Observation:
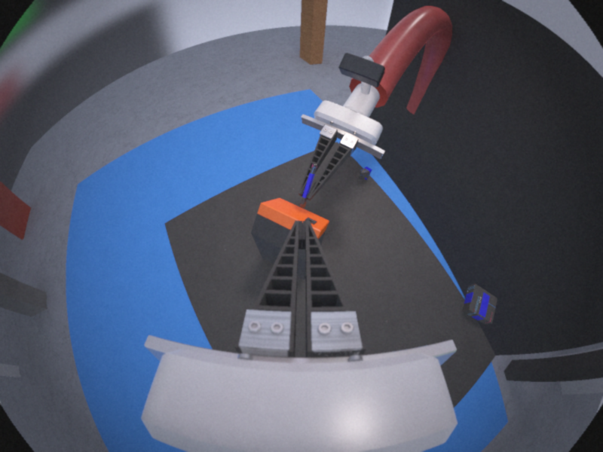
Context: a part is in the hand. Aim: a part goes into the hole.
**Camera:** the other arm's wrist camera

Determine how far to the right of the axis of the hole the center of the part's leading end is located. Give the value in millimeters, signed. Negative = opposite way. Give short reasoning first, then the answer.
Tip at (301, 207), hole at (311, 220)
Gap along the axis ≈ 4.5 mm
Pushed straight in, it lands at (300, 210)
Its miss has a component of 13.7 px to the left
Scale that way ≈ 0.84 px/mm
Offset = 13.7 / 0.84 = 16.3 mm
Answer: -16.3
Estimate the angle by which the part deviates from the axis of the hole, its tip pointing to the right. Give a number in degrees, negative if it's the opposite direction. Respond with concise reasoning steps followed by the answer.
Tip at (301, 207)
50 mm back along its center line: (313, 168)
If it were straight, that would be at (316, 169)
The difference has a component of 3.0 px to the left
At about 0.84 px/mm, that's 3.0 / 0.84 = 3.6 mm
Its rear end leans asin(3.6 / 50) = 4° that way, so its tip points to the right
Answer: 4
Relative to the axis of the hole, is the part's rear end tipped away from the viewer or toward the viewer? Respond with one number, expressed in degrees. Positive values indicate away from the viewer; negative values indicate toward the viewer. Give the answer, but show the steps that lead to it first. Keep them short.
If it were straight, the part would be seen about 76° from end-on
It's seen about 76° from end-on
Its rear end leans 76 - 76 = 0°
Answer: 0
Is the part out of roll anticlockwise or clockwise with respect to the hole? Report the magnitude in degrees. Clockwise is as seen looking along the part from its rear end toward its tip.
Unclear from this view: somewhere between 24° clockwise and 60° anticlockwise. A closer look or another angle would help.
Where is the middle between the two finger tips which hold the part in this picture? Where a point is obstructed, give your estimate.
(304, 197)
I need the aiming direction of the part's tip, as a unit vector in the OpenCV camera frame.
[-0.29, 0.90, 0.31]
